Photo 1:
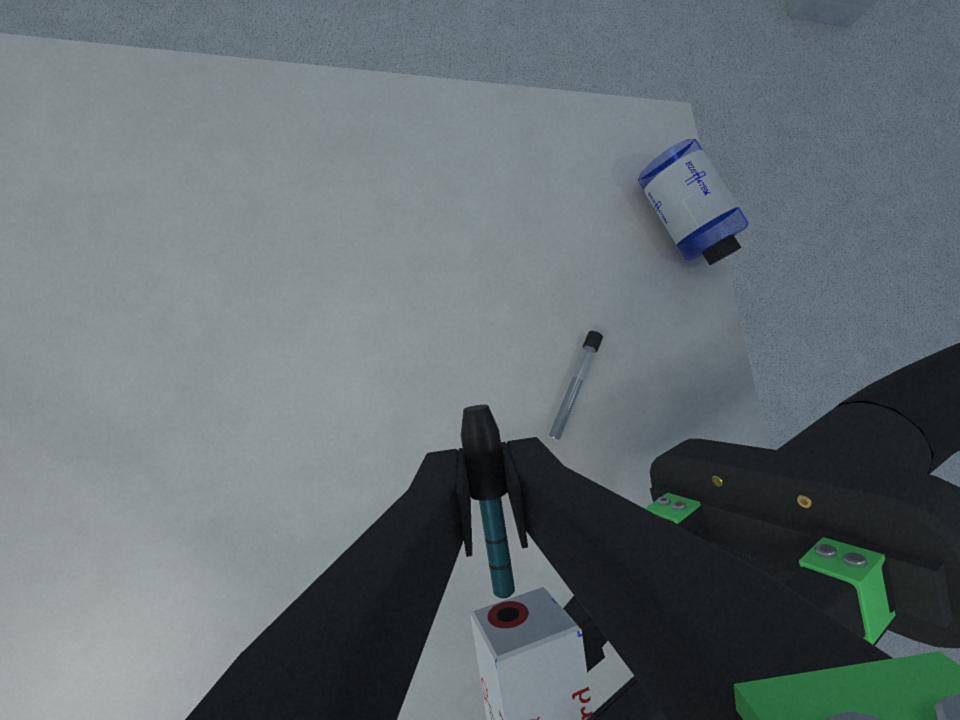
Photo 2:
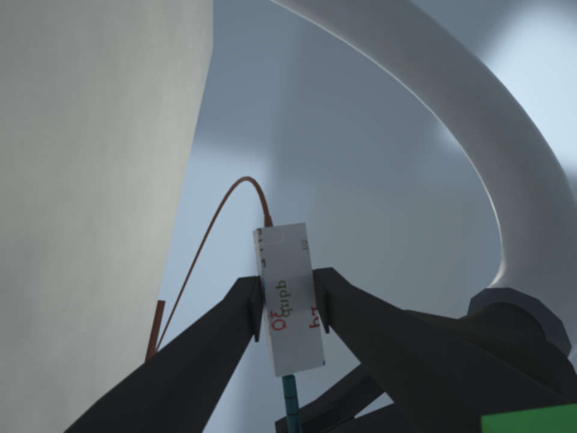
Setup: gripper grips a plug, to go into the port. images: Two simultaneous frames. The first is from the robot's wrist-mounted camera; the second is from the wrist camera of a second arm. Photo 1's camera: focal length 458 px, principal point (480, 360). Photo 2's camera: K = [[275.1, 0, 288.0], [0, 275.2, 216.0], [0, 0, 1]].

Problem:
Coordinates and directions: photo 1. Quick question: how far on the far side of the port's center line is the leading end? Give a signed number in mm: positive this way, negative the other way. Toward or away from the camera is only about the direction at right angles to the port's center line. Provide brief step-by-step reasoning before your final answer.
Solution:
Photo 1: leading end at (504, 593), port at (507, 614)
Photo 2: leading end at (287, 373), port at (286, 360)
Let g be the gap along the axis, d the offset away from photo 1's camera, and s the offset to the right in photo 1
s ≈ -0.1 mm
In photo 1 it looks 5.2 mm out along the axis: 0.83 g + 0.56 d = 5.2
In photo 2 it looks 0.0 mm across the axis (right is positive): -0.91 d + 0.41 s = 0.0
Solving: g = 6.3 mm, d = 0.0 mm
Answer: 0.0
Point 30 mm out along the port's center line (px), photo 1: (493, 513)
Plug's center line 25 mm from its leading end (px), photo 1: (491, 509)
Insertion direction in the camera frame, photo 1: [0.14, 0.99, 0.09]
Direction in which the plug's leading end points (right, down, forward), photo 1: [0.15, 0.98, 0.09]
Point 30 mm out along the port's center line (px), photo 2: (294, 425)
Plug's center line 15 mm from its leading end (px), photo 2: (292, 406)
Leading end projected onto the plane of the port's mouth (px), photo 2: (286, 360)
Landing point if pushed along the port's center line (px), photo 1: (507, 614)
